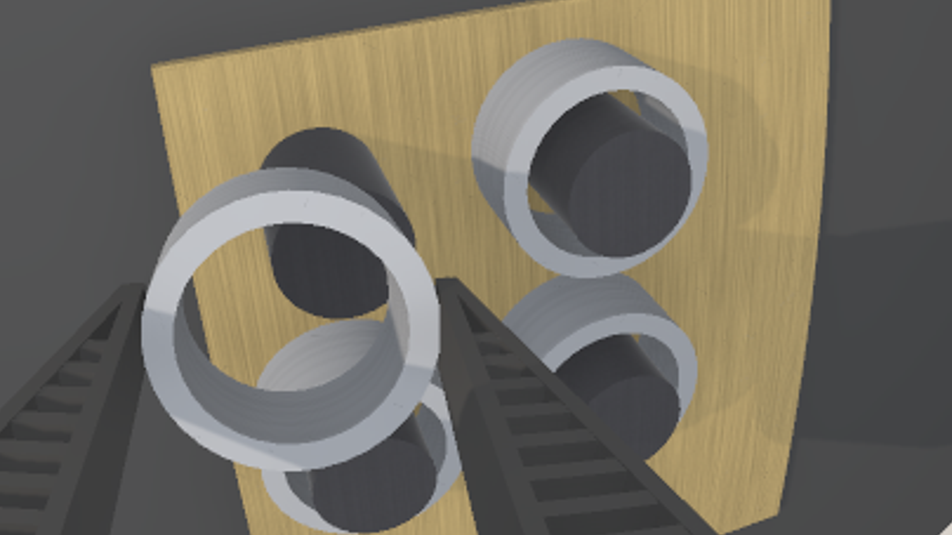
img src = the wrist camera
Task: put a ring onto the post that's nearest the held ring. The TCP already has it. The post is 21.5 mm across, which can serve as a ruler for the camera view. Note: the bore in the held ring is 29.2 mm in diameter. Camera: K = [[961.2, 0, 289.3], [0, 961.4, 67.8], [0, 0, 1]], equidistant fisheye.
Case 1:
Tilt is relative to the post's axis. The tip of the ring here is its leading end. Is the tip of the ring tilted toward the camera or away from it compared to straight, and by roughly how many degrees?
Away from the camera, 13.1°

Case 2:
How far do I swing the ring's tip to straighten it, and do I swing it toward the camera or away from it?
13.1°, toward the camera

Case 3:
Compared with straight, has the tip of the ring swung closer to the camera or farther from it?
farther

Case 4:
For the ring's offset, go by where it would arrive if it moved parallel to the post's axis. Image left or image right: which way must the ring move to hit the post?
Image right

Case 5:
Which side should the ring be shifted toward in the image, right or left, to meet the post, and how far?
Right, 9.7 mm

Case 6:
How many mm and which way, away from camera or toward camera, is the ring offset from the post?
0.7 mm away from the camera.

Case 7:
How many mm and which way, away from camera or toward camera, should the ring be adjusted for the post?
0.7 mm toward the camera.

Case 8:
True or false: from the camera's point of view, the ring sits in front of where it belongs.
False
